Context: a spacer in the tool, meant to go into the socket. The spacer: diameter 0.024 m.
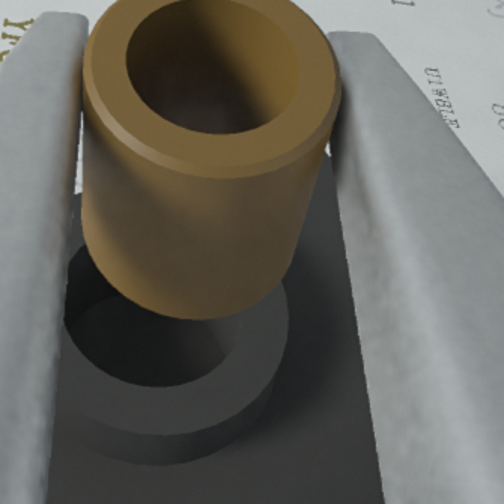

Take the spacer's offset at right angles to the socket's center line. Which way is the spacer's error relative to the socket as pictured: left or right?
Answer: Right

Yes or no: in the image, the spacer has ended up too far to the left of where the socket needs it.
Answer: No

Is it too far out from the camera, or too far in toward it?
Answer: Too far in toward the camera, 8.2 mm.

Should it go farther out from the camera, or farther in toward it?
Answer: Farther out from the camera, 8.2 mm.

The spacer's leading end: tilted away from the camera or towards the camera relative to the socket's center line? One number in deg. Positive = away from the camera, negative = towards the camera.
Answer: 6

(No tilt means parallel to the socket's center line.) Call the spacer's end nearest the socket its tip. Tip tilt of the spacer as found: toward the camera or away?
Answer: As found, the tip is tilted 6° away from the camera.

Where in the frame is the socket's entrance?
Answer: x=151, y=298

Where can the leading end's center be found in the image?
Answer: x=188, y=215

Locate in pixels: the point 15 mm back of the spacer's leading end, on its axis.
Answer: x=200, y=138

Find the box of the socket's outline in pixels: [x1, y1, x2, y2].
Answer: [59, 221, 243, 387]

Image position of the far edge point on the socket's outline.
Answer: x=162, y=222

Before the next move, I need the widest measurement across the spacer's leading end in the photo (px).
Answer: 217

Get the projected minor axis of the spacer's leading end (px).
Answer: 189

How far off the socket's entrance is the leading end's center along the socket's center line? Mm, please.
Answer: 30.5 mm

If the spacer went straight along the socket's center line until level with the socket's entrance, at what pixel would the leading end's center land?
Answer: x=167, y=358

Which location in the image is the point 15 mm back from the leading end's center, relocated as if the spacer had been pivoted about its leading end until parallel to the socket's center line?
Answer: x=202, y=126

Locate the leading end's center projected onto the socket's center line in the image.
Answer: x=169, y=153

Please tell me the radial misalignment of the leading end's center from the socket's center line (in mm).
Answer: 8.8
